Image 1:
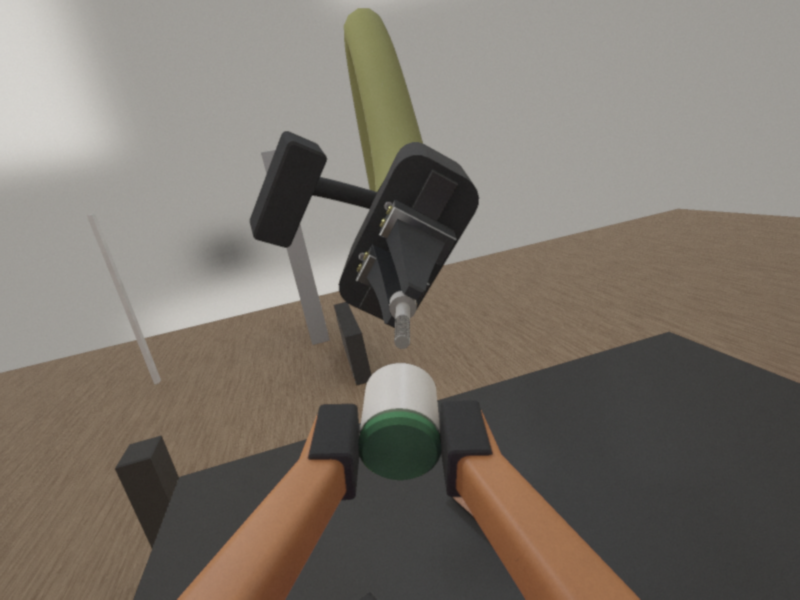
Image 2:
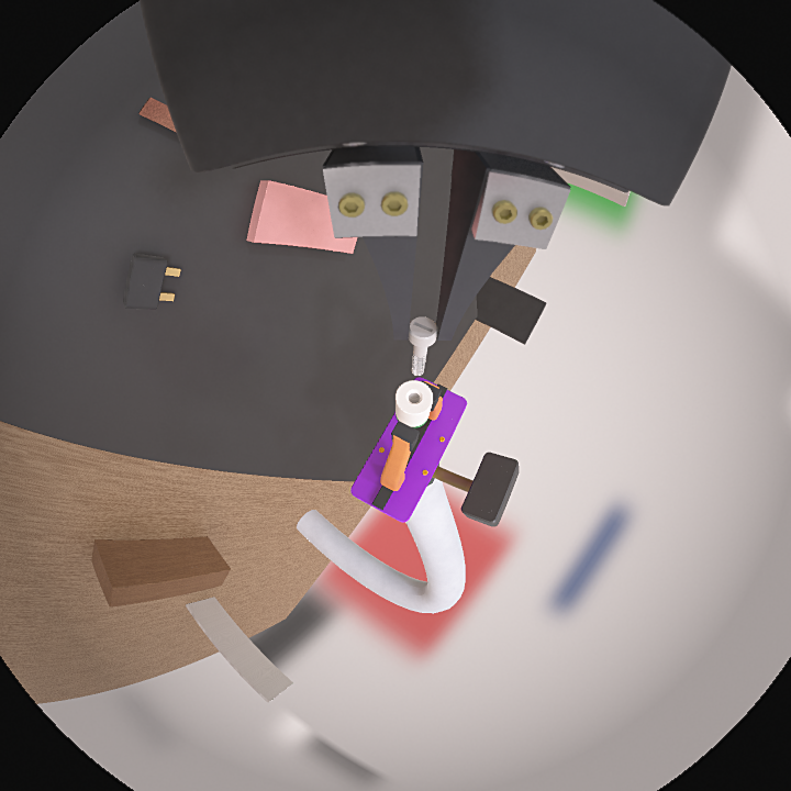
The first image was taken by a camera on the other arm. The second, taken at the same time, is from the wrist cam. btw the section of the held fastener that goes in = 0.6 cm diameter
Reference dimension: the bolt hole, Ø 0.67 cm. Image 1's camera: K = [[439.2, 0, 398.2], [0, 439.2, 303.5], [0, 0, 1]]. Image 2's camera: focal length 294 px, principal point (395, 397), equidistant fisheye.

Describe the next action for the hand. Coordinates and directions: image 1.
It's lined up and straight, so push it straight in.
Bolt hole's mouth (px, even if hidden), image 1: (401, 392)
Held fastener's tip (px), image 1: (402, 342)
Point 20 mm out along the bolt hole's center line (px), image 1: (401, 356)
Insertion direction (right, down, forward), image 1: [-0.02, 0.44, -0.90]
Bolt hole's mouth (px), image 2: (414, 396)
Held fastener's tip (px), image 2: (417, 370)
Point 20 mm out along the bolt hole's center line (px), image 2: (416, 380)
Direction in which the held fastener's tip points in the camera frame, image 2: [0.00, 0.42, 0.91]
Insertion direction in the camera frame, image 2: [0.00, 0.42, 0.91]
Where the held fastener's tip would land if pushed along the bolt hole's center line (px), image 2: (414, 396)
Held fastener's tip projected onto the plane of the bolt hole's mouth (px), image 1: (401, 392)
